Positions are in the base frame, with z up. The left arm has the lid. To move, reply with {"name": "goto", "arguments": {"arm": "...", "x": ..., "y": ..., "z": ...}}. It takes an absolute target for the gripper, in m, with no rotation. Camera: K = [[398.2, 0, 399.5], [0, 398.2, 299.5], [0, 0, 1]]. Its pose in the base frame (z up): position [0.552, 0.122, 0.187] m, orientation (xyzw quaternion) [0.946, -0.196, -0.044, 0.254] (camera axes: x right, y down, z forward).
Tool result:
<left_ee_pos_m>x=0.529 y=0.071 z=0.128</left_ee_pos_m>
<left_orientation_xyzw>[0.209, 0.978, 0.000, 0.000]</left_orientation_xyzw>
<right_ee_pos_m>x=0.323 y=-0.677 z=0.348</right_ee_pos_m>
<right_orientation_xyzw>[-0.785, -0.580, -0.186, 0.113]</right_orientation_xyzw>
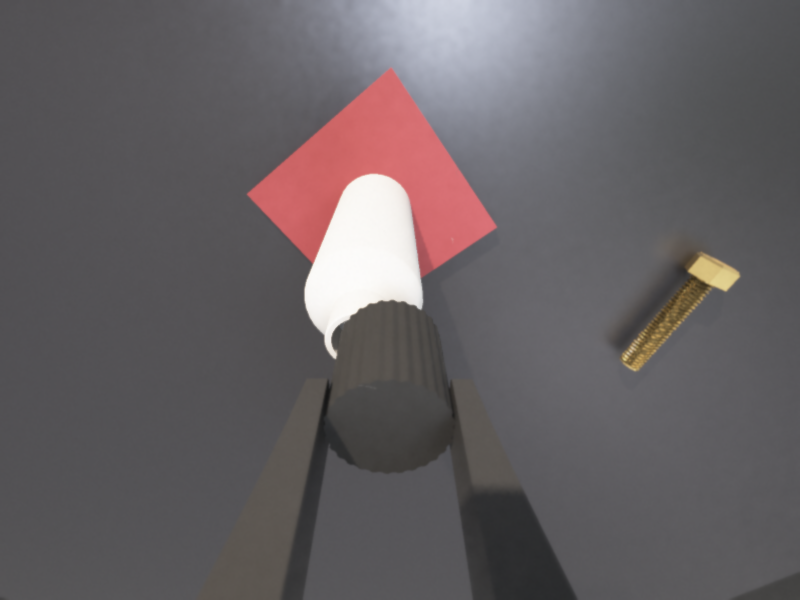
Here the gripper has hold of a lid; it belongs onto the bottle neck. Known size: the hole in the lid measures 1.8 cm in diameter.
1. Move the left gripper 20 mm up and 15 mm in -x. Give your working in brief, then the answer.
Now at x=0.529 y=0.071 z=0.128
Move by x=-0.015 y=0.000 z=0.020
x: 0.529 - 0.015 = 0.514
y: 0.071 + 0.000 = 0.071
z: 0.128 + 0.020 = 0.148
Answer: {"name": "goto", "arguments": {"arm": "left", "x": 0.514, "y": 0.071, "z": 0.148}}
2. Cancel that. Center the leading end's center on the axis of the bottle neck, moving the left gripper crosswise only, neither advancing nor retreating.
{"name": "goto", "arguments": {"arm": "left", "x": 0.522, "y": 0.074, "z": 0.128}}
